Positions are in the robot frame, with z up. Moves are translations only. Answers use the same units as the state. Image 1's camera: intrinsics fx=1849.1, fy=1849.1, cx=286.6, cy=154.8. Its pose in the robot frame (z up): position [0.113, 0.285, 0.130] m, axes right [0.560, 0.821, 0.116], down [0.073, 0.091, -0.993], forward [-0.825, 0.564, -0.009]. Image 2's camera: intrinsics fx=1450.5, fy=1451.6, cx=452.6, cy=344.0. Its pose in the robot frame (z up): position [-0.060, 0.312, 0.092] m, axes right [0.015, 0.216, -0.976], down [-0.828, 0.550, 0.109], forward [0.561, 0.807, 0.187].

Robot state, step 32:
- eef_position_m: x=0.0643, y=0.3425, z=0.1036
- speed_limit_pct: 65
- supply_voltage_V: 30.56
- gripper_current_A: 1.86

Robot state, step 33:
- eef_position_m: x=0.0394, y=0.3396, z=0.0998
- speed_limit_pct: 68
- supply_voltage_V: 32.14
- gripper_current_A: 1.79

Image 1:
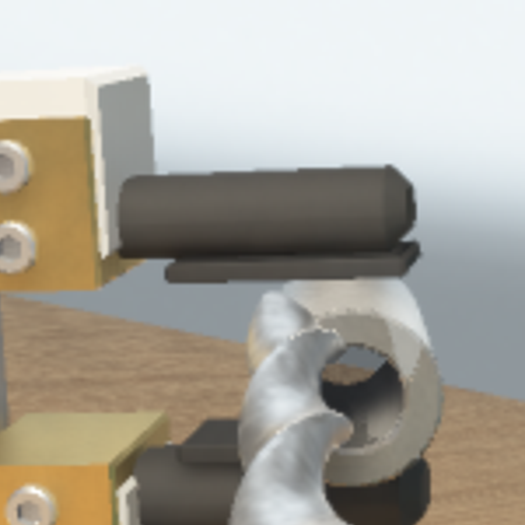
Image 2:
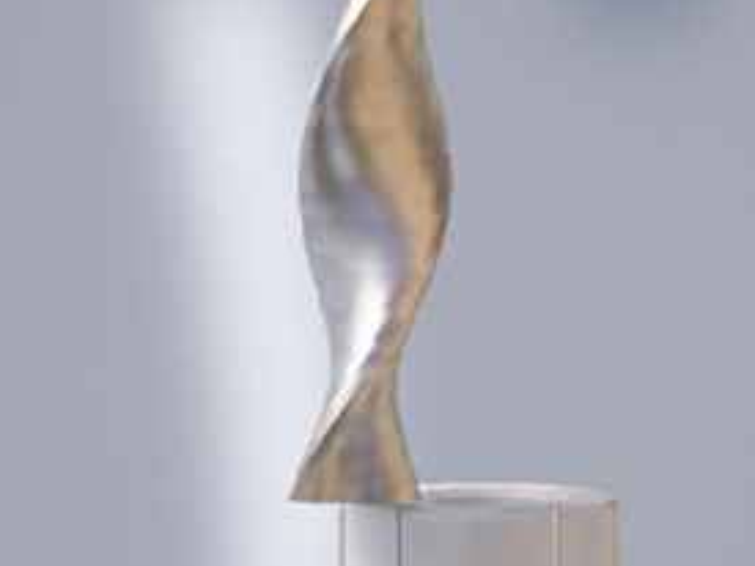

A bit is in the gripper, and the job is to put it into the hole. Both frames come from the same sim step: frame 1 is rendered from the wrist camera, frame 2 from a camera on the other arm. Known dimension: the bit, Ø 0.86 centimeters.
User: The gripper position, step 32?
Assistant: x=0.0643, y=0.3425, z=0.1036
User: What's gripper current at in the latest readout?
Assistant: 1.79 A
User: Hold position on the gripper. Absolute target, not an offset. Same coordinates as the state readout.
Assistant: x=0.0394, y=0.3396, z=0.0998
